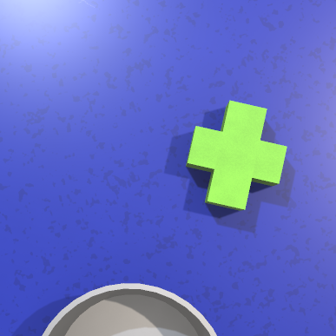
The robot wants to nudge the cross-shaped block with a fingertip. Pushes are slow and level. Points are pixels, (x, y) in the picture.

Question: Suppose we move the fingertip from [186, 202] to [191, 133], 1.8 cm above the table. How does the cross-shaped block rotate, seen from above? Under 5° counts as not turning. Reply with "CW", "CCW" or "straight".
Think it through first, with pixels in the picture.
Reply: In the picture, it goes mostly up.
The center of mass is at [235, 156].
The push's line passes left of the center of mass.
Pushing up, left of the center of mass, turns it clockwise.
Answer: CW
